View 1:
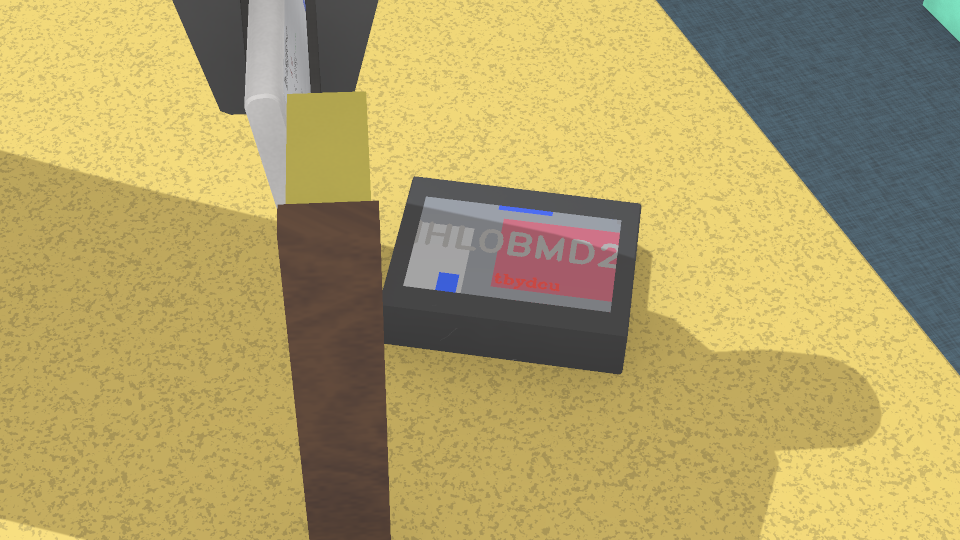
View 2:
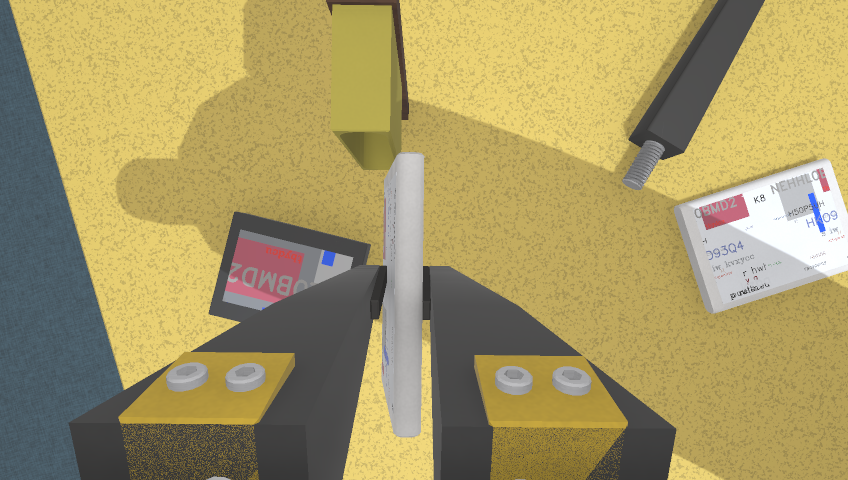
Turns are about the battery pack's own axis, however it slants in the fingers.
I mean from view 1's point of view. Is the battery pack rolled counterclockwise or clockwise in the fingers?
Counterclockwise
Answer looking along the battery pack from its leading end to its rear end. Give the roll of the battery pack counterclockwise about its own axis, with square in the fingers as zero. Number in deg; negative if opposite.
9
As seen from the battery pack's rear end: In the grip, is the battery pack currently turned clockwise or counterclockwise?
Clockwise
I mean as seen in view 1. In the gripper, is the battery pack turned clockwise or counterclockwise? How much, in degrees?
Counterclockwise, 9°
